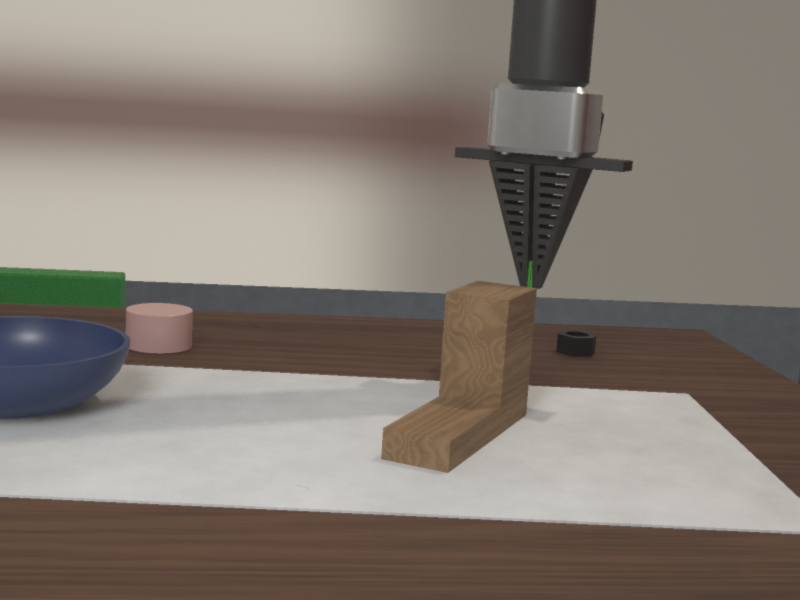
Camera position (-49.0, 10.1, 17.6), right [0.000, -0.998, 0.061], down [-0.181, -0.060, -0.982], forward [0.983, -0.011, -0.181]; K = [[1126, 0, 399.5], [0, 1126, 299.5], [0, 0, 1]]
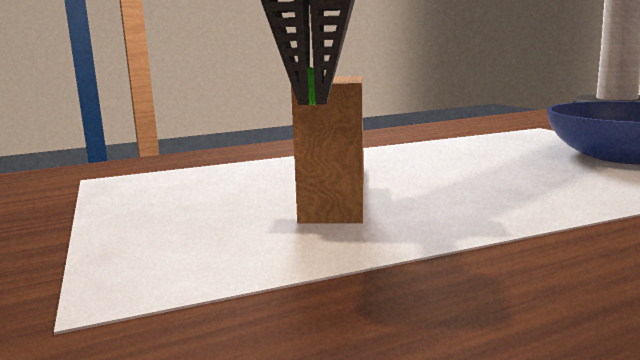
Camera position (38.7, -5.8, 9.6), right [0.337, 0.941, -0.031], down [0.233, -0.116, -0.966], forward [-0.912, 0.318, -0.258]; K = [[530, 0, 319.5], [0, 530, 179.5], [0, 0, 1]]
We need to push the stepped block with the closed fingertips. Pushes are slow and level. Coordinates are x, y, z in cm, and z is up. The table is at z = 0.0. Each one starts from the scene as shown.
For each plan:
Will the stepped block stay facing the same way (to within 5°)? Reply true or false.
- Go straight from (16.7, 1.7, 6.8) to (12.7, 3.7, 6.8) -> true
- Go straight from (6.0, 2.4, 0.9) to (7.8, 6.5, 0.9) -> false
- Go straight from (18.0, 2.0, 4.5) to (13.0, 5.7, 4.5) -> false
